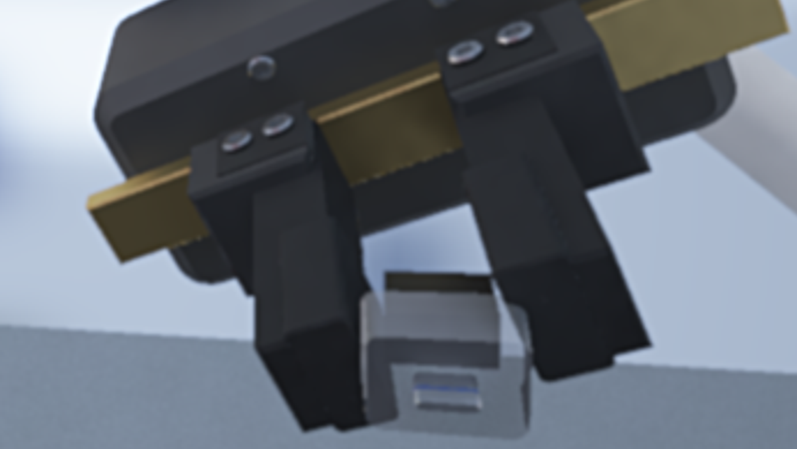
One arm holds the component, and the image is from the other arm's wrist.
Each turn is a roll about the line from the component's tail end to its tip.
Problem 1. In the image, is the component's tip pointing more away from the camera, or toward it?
Toward
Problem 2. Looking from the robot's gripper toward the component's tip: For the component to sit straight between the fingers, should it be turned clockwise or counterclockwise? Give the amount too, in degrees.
Clockwise, 21°
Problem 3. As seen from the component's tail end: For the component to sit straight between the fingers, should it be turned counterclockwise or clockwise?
Clockwise
